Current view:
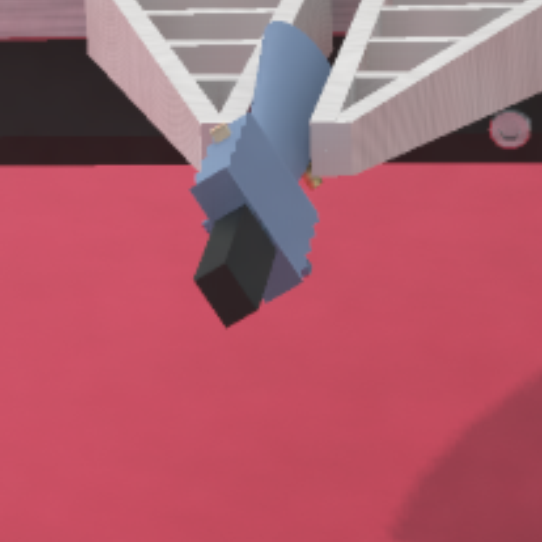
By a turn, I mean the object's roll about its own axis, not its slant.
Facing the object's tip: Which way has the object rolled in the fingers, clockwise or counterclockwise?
Counterclockwise

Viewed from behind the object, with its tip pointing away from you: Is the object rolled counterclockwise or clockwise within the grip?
Clockwise

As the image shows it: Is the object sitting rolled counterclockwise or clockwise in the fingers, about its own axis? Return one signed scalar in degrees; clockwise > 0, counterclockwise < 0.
-30.6

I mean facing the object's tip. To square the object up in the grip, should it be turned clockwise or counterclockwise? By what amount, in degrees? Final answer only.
30.6 degrees clockwise
